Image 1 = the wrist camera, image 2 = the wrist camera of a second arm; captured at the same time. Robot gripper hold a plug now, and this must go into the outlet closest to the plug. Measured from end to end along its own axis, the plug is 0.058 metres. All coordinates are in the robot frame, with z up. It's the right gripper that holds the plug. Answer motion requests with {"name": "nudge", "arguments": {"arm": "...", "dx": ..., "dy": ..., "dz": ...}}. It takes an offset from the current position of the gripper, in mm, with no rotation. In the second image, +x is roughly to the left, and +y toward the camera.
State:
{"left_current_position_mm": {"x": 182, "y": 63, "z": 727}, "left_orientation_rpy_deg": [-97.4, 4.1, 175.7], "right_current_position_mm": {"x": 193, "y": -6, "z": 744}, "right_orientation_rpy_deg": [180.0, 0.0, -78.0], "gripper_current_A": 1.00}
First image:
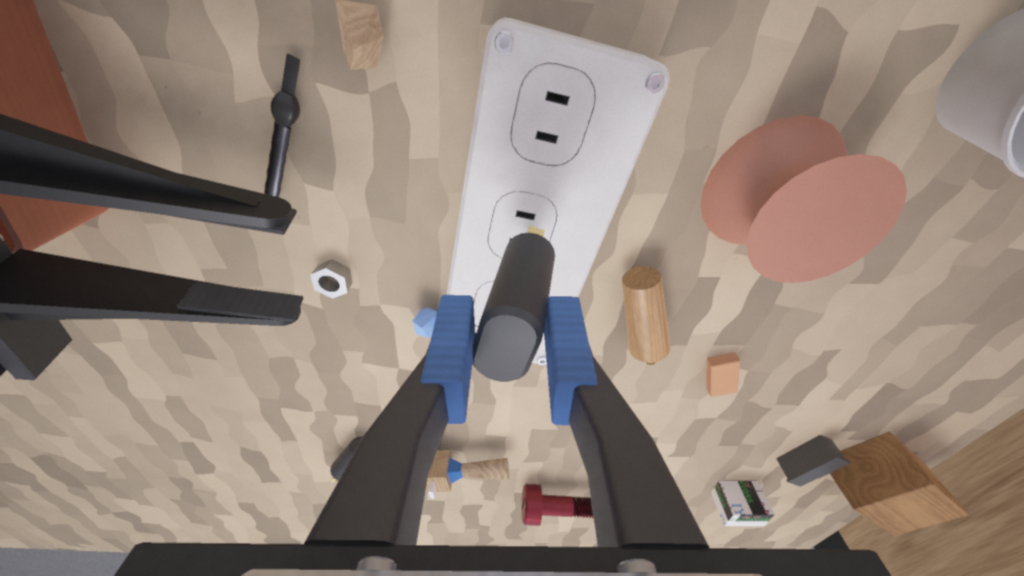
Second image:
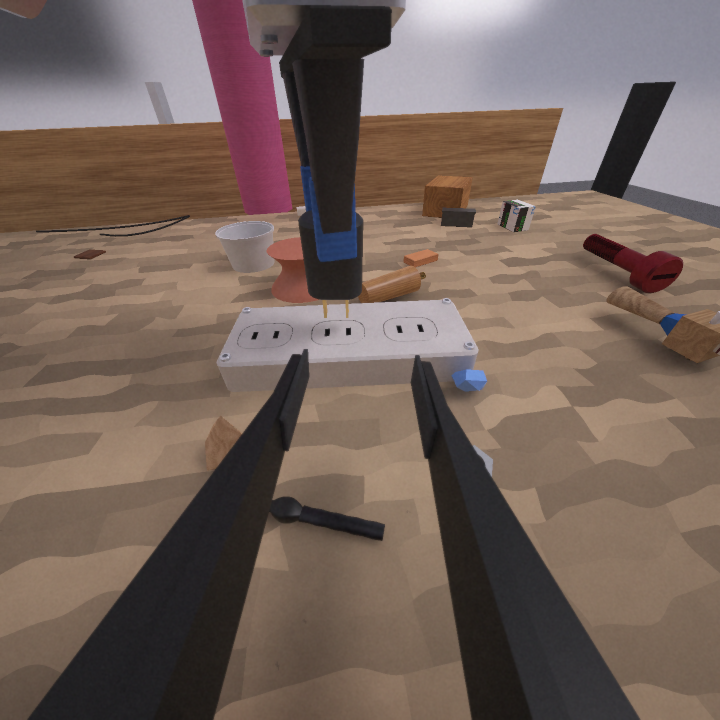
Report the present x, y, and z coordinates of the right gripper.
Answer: {"x": 193, "y": -6, "z": 744}
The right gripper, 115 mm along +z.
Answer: {"name": "nudge", "arguments": {"arm": "right", "dx": 0, "dy": 0, "dz": 115}}
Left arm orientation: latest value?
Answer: [-97.4, 4.1, 175.7]
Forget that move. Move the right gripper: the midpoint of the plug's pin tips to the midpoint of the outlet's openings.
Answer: {"name": "nudge", "arguments": {"arm": "right", "dx": 0, "dy": 4, "dz": -10}}
